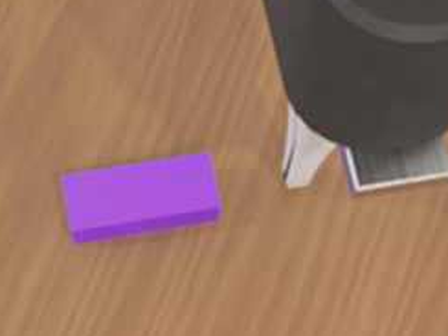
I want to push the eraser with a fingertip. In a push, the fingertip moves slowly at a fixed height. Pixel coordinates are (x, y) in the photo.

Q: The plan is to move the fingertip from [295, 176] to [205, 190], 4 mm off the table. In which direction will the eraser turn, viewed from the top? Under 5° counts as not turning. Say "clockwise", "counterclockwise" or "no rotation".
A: no rotation
